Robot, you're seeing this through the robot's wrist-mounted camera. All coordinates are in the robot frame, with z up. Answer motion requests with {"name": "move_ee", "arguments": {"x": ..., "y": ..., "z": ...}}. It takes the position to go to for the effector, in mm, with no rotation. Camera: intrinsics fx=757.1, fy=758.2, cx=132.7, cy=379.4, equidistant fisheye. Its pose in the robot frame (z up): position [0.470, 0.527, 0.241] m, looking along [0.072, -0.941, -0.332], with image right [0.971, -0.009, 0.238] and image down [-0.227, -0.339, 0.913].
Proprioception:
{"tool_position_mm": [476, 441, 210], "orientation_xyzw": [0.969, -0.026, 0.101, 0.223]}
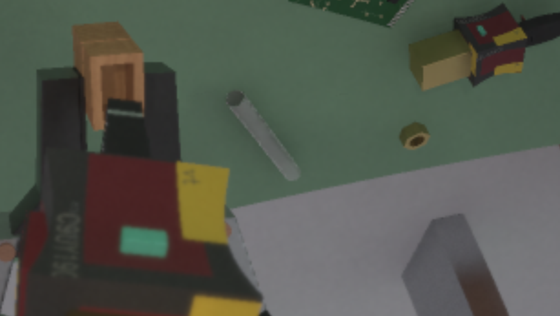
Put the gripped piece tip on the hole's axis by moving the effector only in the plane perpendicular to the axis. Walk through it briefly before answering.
Now at [476, 441, 210]
Move by [3, 1, 0]
x: 476 + 3 = 479
y: 441 + 1 = 442
z: 210 + 0 = 210
Final answer: {"name": "move_ee", "arguments": {"x": 479, "y": 442, "z": 210}}
